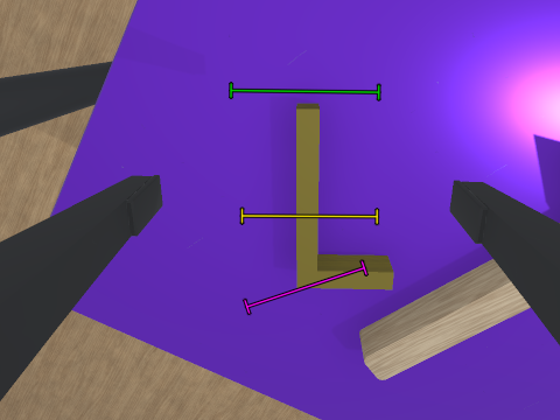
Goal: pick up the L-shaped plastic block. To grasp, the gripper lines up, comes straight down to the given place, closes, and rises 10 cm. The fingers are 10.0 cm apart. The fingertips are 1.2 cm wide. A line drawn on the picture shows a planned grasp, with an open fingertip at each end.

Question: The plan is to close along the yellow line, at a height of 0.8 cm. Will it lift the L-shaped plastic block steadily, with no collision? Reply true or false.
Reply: true
